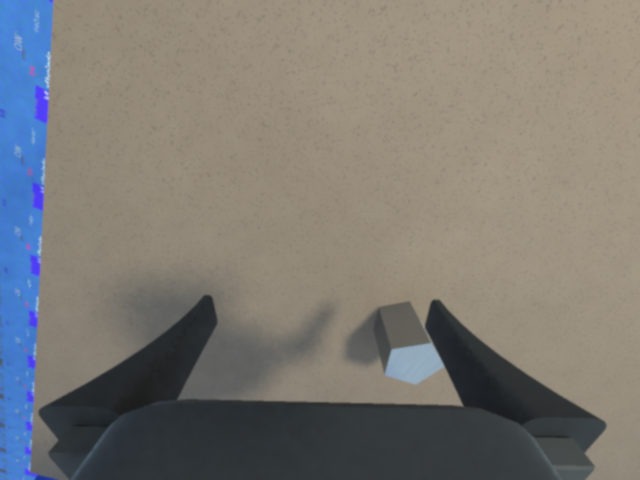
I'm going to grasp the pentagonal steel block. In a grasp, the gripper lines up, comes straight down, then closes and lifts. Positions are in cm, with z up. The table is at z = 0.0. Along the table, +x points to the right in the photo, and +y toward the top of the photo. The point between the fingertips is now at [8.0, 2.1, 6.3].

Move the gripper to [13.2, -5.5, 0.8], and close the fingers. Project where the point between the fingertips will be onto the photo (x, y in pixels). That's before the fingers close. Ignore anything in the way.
[390, 339]

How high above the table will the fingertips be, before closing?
0.8 cm

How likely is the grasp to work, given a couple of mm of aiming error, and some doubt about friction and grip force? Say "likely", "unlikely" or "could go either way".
likely
